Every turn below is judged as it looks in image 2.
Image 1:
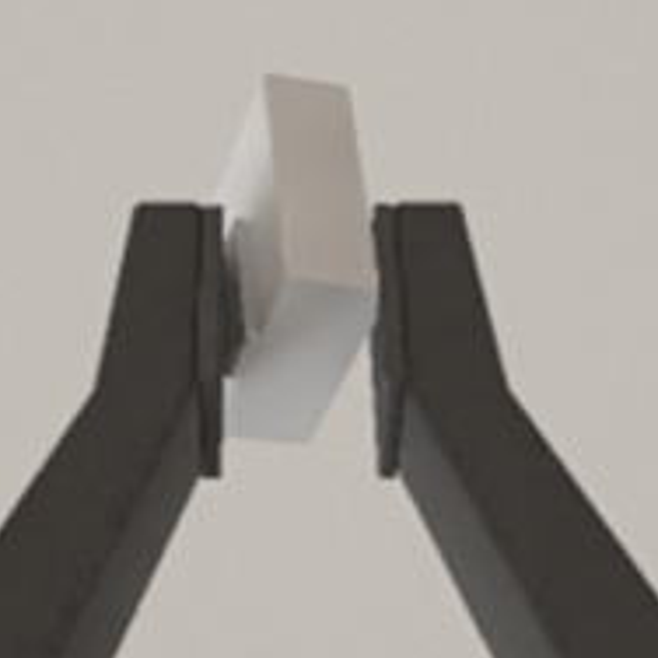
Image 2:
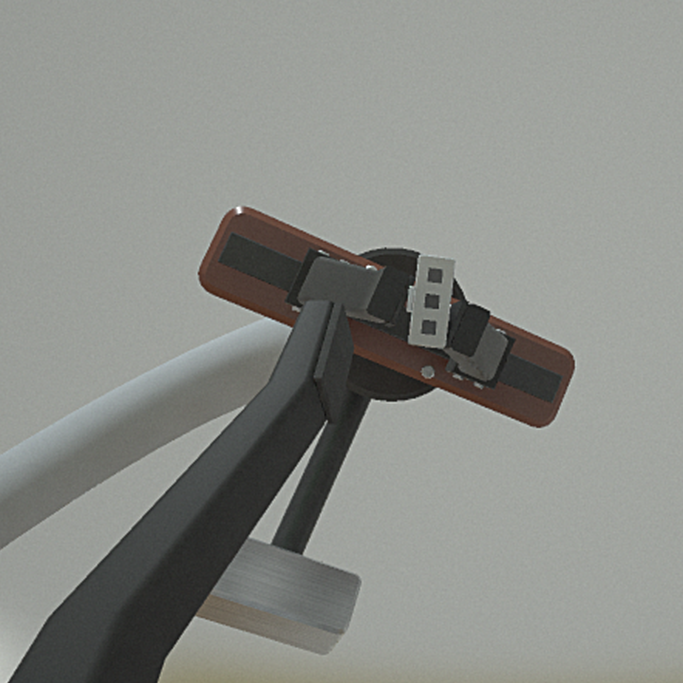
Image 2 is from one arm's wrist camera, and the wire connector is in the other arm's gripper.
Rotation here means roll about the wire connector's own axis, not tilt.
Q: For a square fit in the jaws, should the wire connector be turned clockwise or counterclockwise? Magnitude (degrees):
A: 16.9 degrees clockwise

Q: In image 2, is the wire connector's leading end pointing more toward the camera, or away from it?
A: Toward
